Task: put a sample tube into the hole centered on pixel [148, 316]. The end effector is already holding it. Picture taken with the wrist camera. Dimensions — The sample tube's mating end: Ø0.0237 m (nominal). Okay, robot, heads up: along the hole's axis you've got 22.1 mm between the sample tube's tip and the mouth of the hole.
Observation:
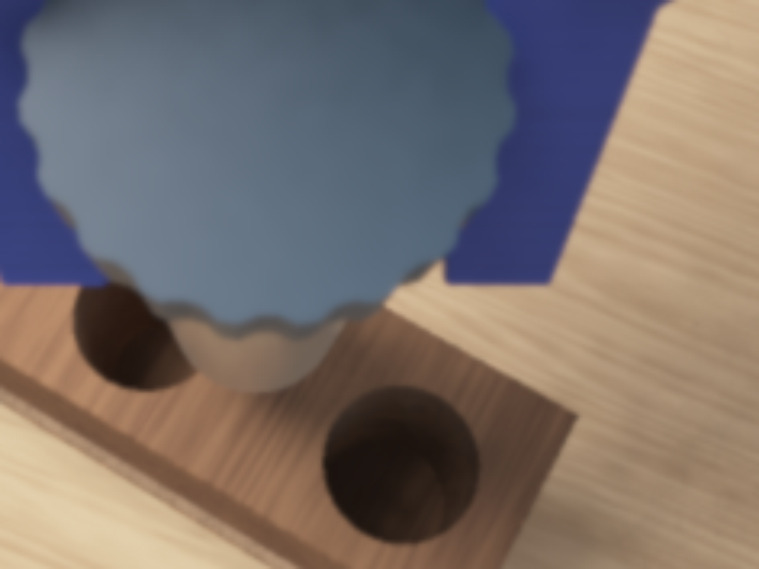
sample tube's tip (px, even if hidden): [255, 310]
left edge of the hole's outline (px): [71, 316]
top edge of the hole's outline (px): [151, 243]
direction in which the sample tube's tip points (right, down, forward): [-0.04, 0.21, 0.98]
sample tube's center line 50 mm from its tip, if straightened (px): [245, 190]
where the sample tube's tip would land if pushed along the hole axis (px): [258, 345]
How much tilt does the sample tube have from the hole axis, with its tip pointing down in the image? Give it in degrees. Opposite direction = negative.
-8
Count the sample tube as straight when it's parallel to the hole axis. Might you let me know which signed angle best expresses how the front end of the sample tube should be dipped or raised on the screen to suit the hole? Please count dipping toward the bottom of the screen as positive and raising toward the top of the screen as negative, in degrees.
+8°
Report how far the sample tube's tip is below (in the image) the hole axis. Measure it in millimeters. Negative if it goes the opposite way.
4.8
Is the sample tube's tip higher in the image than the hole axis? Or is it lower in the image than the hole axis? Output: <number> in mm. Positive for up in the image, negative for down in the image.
-4.8
